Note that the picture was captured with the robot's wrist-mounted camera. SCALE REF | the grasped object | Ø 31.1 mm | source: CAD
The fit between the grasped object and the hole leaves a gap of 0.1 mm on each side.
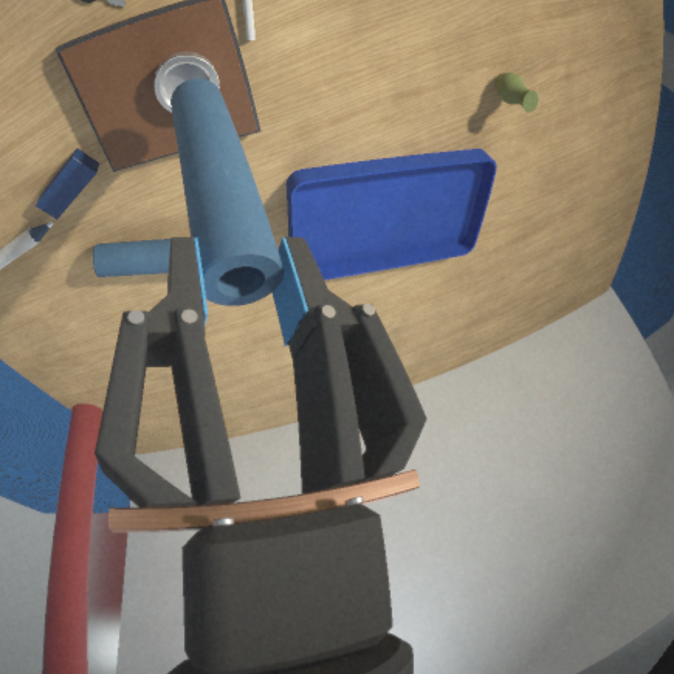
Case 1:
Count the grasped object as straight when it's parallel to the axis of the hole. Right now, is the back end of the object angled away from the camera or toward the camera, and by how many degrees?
Away from the camera, 7 degrees

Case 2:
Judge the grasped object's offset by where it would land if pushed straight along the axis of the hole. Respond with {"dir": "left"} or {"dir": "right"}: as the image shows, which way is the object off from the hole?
{"dir": "right"}

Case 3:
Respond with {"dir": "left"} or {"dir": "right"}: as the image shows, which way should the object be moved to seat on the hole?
{"dir": "left"}

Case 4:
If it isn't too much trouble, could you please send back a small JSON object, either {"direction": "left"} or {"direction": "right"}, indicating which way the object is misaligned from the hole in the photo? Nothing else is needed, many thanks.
{"direction": "right"}

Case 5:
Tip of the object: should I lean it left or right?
Right.

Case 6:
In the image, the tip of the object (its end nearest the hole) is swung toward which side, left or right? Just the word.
left

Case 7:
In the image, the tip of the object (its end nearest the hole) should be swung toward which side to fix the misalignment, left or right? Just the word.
right
